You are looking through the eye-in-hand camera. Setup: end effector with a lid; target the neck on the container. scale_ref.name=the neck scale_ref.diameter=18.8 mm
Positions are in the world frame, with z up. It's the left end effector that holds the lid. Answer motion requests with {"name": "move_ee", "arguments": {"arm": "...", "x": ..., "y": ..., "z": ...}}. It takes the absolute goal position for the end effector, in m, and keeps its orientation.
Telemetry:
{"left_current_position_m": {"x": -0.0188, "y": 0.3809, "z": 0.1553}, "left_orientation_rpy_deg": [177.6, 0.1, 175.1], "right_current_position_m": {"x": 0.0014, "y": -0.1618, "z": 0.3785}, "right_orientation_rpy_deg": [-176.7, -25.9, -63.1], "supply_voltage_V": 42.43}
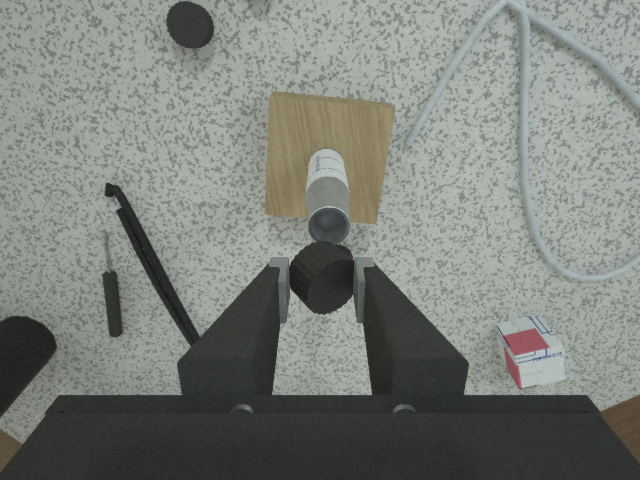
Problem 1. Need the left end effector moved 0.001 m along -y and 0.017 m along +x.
{"name": "move_ee", "arguments": {"arm": "left", "x": -0.0018, "y": 0.3799, "z": 0.1553}}
